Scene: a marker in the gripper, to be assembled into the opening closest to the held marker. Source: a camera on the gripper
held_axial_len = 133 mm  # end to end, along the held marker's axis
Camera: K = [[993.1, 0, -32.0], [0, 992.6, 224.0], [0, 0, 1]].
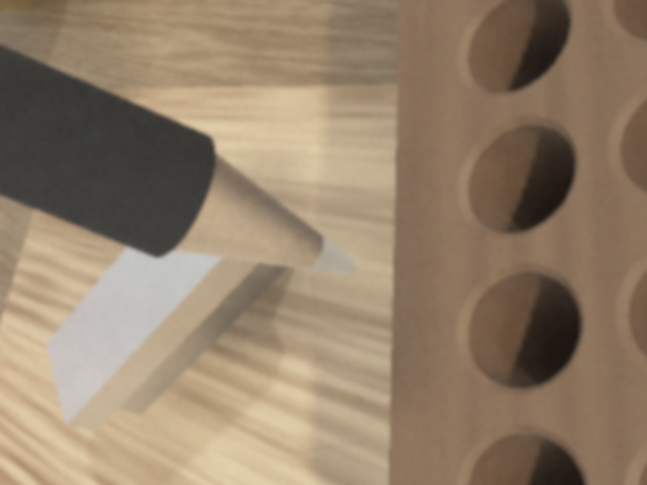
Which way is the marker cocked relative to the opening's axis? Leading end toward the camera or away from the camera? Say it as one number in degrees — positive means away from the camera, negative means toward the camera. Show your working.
If it were straight, the marker would be seen about 45° from end-on
It's seen about 58° from end-on
Its tail end leans 58 - 45 = 13° away from the camera, so its leading end points toward the camera
Answer: -13
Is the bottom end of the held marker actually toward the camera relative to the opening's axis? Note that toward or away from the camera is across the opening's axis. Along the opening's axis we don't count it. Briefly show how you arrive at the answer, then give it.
Leading end at (353, 268), opening at (516, 328)
Gap along the axis ≈ 34.3 mm
Pushed straight in, it lands at (530, 329)
Its miss has a component of 13.1 px toward the camera
Scale that way ≈ 6.65 px/mm
Offset = 13.1 / 6.65 = 2.0 mm
Answer: Yes
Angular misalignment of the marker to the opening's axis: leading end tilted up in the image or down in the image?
Down
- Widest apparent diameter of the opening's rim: 120 px
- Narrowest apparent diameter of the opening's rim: 109 px
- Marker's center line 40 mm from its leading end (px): (64, 147)
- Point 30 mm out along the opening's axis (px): (365, 275)
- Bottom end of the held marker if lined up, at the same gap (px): (341, 267)
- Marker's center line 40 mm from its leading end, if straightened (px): (88, 176)
